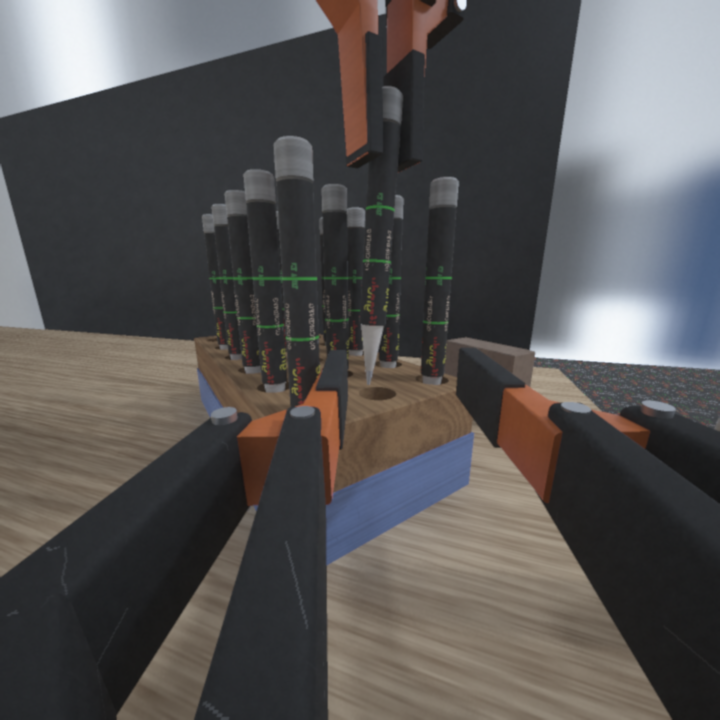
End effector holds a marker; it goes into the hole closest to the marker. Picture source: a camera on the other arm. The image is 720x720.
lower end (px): [368, 384]
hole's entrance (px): [377, 393]
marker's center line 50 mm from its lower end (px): [375, 272]
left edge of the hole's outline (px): [358, 392]
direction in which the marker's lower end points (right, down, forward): [-0.06, 0.97, 0.23]
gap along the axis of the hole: 2 mm
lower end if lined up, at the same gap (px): [377, 389]
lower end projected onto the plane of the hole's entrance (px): [368, 388]

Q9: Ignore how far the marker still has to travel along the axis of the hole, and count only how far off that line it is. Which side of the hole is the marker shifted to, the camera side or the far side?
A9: The far side, 6 mm.

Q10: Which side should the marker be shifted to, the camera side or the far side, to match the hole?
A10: The camera side, 6 mm.

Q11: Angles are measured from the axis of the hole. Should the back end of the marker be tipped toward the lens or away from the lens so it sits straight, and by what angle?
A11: Toward the lens, 2°

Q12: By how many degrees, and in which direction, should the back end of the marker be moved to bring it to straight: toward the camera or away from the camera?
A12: 2°, toward the camera

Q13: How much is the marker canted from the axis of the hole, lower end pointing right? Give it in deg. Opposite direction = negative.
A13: -3

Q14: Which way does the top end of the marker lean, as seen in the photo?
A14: Right
